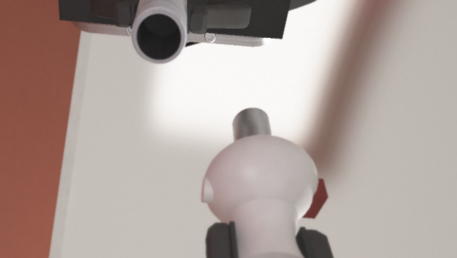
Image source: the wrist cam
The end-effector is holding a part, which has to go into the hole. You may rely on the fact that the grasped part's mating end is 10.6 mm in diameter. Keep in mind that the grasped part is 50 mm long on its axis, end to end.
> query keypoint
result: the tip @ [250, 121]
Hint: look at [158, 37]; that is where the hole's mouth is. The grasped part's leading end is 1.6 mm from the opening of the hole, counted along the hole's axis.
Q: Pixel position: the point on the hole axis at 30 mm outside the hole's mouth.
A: [150, 101]

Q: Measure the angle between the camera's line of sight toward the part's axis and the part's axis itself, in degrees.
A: 38

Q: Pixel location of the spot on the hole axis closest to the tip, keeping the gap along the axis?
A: [158, 40]

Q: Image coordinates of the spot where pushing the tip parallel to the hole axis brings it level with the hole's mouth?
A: [249, 118]

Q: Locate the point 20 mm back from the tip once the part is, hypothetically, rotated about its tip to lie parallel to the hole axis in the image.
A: [258, 166]

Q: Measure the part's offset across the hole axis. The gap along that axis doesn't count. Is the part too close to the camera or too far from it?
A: Too far

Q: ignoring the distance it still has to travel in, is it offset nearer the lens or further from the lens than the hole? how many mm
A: further from the lens, 26.1 mm

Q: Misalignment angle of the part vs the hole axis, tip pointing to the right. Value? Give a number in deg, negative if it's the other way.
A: 1

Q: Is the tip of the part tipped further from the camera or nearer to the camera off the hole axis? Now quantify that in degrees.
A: 4° nearer

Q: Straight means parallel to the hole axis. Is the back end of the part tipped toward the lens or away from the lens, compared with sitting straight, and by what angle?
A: Away from the lens, 4°

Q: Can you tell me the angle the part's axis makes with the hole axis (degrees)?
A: 5
